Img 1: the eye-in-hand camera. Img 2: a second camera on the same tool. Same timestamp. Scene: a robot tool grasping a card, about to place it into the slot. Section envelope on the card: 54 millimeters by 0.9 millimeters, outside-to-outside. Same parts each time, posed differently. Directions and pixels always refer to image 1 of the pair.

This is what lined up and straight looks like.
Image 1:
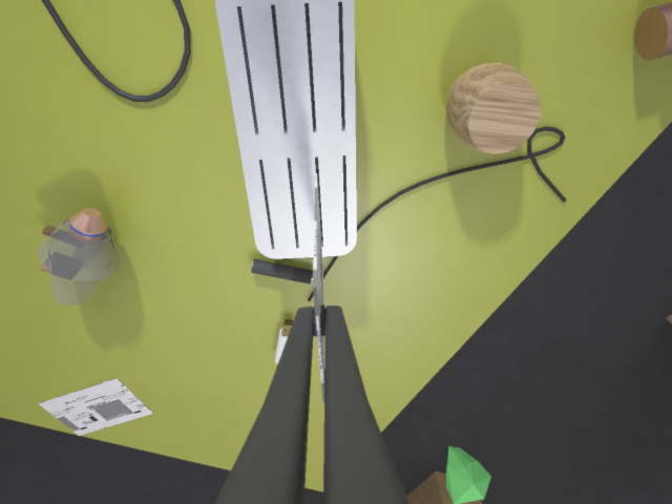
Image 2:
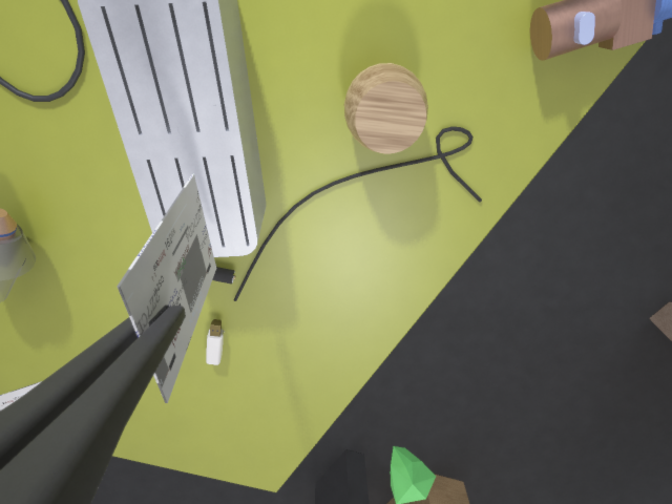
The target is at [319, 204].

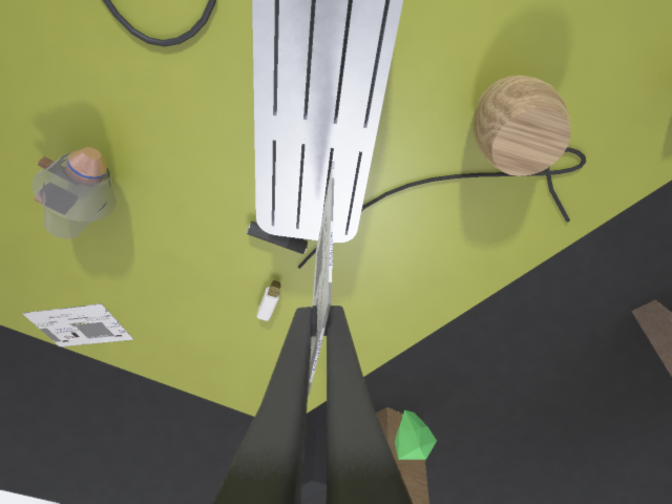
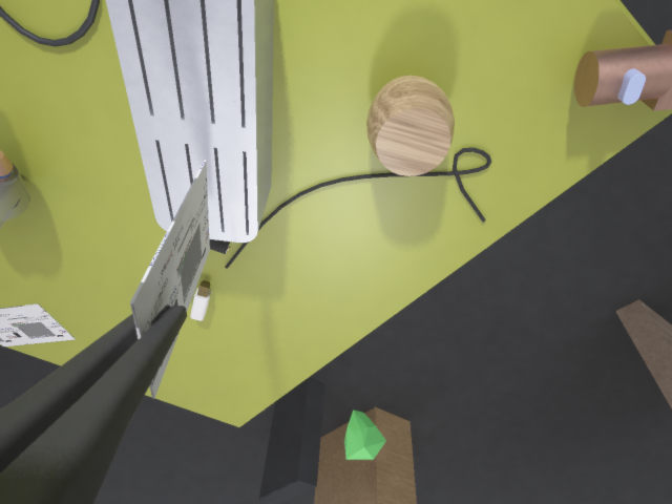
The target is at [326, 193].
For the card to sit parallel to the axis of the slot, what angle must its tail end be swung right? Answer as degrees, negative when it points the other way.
-2
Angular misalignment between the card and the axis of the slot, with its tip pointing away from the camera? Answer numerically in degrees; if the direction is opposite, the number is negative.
2
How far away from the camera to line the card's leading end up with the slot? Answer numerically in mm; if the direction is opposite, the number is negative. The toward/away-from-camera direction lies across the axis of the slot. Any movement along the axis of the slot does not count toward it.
6
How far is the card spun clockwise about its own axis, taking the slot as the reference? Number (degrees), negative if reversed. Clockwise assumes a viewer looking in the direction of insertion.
3
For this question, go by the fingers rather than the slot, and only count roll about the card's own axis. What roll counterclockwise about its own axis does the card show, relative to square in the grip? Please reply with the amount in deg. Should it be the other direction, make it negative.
-11
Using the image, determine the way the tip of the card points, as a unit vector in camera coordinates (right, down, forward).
[0.01, -0.65, 0.76]

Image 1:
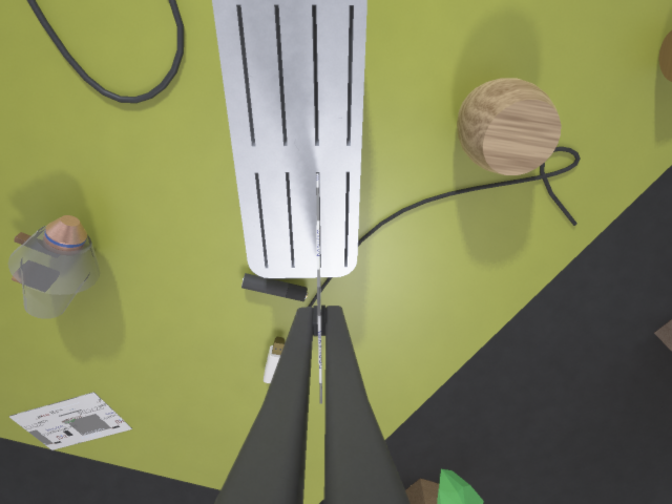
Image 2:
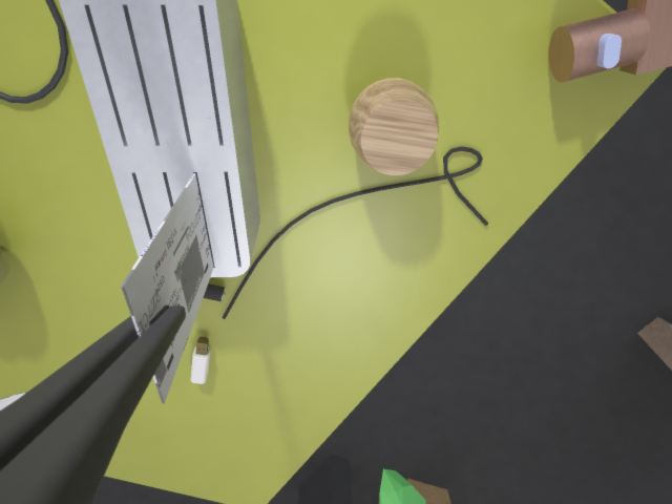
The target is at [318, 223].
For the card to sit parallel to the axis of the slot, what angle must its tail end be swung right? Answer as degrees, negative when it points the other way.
0
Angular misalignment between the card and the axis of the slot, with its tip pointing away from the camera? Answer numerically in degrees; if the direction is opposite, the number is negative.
0
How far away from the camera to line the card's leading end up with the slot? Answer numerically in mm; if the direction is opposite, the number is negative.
0
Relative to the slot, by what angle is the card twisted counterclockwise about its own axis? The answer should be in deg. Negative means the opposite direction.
0
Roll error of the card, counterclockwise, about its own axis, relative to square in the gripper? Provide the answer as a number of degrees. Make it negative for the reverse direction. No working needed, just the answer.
-2
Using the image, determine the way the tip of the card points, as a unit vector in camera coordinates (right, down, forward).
[-0.04, -0.54, 0.84]

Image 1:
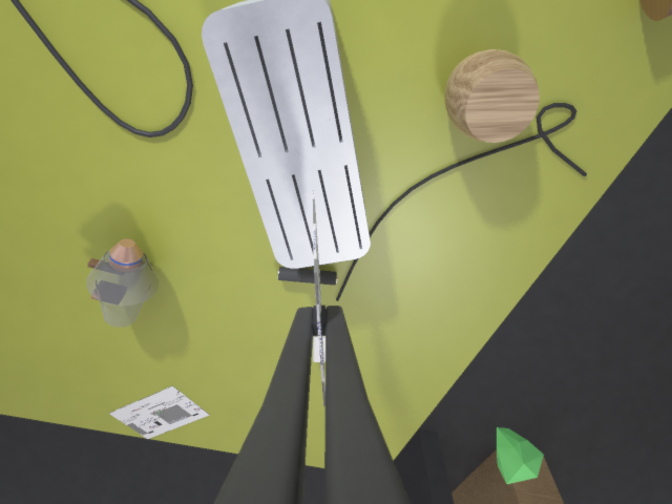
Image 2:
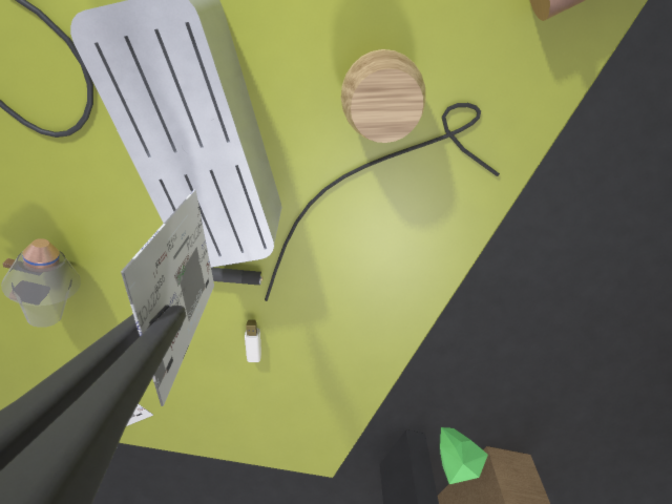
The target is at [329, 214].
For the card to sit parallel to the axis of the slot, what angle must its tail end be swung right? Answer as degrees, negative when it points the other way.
-2
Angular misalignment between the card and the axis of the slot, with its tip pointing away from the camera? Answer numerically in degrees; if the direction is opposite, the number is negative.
10
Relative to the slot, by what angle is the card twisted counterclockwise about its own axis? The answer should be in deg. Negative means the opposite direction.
-9
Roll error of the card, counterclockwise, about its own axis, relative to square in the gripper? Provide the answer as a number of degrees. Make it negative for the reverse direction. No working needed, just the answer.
0
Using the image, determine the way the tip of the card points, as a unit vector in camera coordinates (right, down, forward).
[-0.06, -0.42, 0.90]
